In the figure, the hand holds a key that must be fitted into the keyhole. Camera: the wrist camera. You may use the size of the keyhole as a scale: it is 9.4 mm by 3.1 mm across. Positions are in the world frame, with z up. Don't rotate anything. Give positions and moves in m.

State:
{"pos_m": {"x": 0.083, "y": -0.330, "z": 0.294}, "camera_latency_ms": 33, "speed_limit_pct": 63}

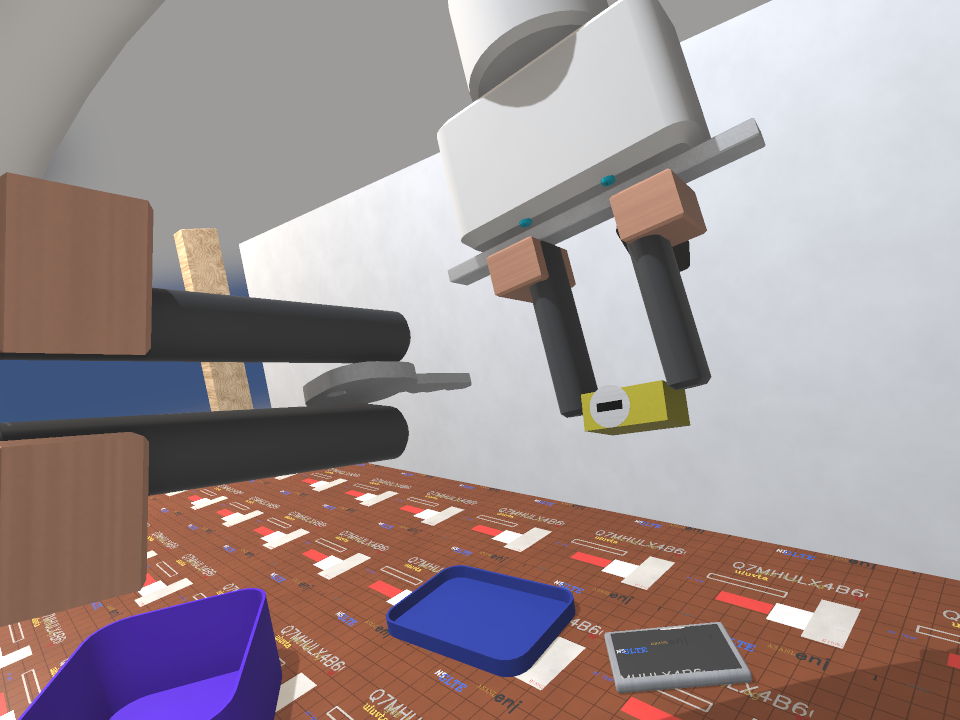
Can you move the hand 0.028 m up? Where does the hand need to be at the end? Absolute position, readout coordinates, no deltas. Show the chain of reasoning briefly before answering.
Now at {"x": 0.083, "y": -0.330, "z": 0.294}
Move by {"x": 0.000, "y": 0.000, "z": 0.028}
x: 0.083 + 0.000 = 0.083
y: -0.330 + 0.000 = -0.330
z: 0.294 + 0.028 = 0.322
So: {"x": 0.083, "y": -0.330, "z": 0.322}
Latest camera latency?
33 ms
